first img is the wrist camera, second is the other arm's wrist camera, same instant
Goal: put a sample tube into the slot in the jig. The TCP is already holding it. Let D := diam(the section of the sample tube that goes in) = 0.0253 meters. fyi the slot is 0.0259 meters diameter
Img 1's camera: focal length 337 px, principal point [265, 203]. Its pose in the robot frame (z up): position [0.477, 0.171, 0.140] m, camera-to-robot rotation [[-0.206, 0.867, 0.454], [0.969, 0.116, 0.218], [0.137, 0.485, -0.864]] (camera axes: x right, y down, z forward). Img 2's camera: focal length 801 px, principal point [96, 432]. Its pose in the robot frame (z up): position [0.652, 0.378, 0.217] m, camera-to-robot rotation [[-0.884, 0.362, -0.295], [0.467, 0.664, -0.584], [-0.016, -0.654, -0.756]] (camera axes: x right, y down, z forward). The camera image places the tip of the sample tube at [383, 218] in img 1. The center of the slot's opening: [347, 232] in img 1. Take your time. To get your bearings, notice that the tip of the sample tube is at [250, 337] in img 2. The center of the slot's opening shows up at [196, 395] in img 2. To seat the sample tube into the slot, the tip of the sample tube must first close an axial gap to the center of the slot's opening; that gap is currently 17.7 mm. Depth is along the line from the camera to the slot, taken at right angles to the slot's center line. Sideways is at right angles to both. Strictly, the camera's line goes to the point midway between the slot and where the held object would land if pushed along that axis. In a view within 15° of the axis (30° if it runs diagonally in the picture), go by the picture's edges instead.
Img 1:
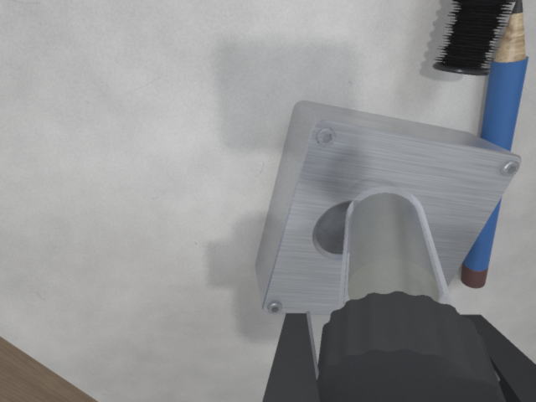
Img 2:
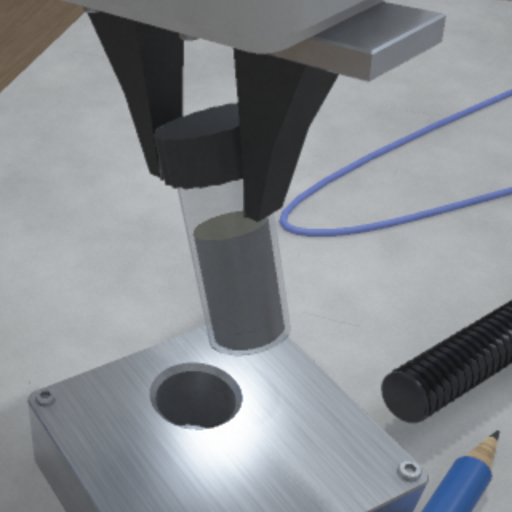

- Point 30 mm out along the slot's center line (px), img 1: [378, 282]
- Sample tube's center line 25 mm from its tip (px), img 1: [388, 264]
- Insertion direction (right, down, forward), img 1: [-0.14, -0.48, 0.86]
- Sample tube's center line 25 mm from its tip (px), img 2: [236, 262]
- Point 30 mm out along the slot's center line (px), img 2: [204, 324]
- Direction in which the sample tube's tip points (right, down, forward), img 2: [0.25, 0.82, 0.51]
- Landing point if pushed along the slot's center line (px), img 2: [243, 377]
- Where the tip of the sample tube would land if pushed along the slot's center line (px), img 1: [363, 194]
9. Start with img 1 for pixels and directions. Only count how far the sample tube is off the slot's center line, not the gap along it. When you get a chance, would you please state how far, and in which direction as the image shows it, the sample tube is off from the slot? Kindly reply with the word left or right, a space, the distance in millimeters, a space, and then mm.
right 14 mm
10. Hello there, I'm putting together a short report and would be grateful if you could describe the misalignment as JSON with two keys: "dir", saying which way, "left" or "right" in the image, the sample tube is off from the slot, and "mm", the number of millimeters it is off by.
{"dir": "right", "mm": 14}
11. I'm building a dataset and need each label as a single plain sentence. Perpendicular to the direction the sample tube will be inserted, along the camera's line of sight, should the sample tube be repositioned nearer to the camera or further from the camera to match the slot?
It should be repositioned further from the camera.
